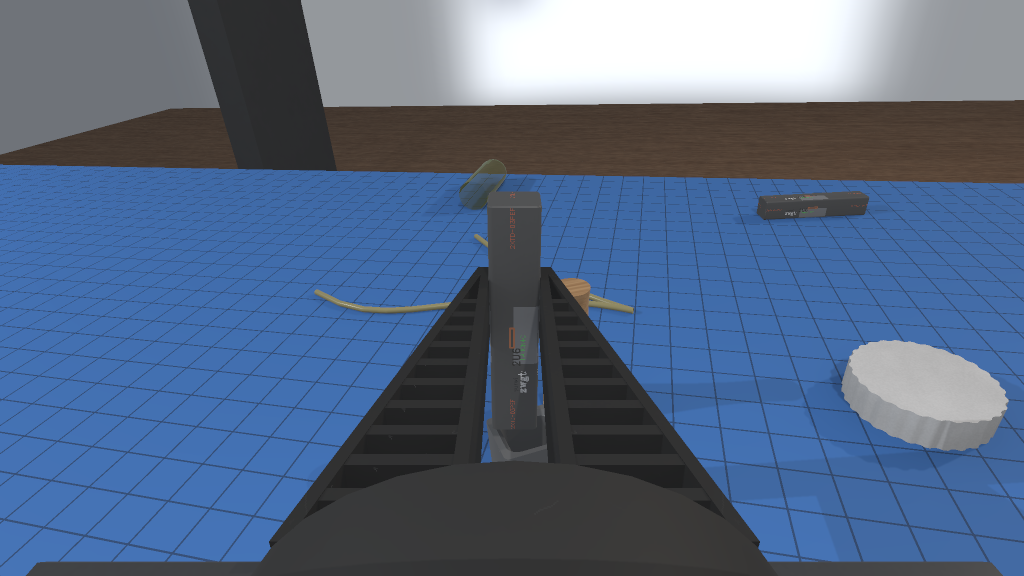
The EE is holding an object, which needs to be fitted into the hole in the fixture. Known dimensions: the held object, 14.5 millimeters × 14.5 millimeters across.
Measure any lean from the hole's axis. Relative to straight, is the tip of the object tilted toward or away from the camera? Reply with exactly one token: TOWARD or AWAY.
AWAY
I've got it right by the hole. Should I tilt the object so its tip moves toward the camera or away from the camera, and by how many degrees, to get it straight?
Tip toward the camera, 6°
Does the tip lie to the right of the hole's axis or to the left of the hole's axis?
Left
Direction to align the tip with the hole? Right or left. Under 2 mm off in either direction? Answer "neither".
Right
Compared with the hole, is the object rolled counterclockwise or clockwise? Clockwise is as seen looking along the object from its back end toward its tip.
Clockwise
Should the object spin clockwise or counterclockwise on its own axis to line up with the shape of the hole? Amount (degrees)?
Counterclockwise, 18°
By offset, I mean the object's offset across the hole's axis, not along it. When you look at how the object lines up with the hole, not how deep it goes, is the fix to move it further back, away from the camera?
No
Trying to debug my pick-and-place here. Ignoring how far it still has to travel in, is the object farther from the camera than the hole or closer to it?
Farther
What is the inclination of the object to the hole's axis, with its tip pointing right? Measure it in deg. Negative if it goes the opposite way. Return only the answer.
-5
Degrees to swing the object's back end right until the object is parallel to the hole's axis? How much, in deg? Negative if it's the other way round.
-5
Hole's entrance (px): [529, 429]
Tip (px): [514, 415]
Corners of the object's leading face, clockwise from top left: [493, 401], [535, 401], [536, 430], [491, 430]
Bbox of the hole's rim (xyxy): [498, 410, 562, 450]
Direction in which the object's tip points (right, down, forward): [0.00, 0.90, 0.44]
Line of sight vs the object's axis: 51°
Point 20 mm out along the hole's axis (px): [523, 377]
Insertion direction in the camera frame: [0.10, 0.93, 0.34]
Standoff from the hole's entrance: 5 mm
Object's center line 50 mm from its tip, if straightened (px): [497, 274]
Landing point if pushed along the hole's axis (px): [516, 429]
